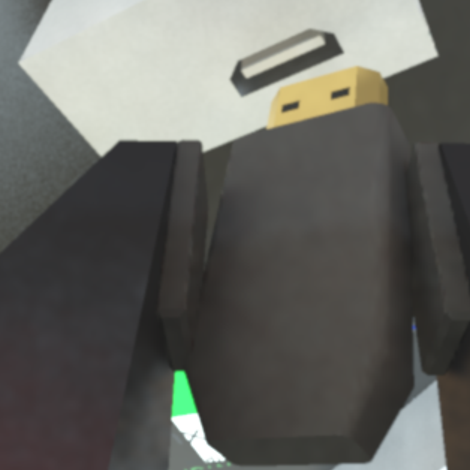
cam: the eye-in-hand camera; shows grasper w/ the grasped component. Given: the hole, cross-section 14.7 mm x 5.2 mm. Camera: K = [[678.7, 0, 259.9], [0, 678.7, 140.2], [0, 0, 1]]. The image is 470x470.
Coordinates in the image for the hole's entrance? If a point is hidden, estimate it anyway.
[282, 60]

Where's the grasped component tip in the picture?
[325, 88]

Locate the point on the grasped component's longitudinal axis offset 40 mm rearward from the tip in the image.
[289, 427]

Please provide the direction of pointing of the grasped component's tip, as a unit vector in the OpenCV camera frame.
[0.14, -0.73, 0.67]

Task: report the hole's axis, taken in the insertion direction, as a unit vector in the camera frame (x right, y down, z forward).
[0.01, -0.63, 0.77]

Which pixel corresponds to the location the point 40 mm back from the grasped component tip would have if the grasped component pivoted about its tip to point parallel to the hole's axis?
[357, 398]

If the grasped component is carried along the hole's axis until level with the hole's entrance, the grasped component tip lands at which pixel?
[322, 62]

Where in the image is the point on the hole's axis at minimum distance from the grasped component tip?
[283, 86]

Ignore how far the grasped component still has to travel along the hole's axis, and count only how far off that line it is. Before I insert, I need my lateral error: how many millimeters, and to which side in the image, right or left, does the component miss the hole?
5 mm, right

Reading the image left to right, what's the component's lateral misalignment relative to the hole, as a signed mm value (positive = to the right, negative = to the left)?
+5 mm

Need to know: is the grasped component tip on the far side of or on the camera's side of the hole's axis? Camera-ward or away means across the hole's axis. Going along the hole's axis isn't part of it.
Far side

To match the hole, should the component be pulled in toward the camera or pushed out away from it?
Pulled in

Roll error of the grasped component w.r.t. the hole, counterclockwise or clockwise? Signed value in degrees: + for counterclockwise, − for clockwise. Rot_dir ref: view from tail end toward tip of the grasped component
-1.6

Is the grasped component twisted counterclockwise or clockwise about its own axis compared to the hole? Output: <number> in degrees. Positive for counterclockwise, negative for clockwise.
-1.6

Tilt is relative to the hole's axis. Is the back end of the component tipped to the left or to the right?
left

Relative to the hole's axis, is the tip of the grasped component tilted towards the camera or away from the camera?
Towards

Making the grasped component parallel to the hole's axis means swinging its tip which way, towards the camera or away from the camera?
Away

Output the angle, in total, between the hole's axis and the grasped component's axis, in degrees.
10.6°
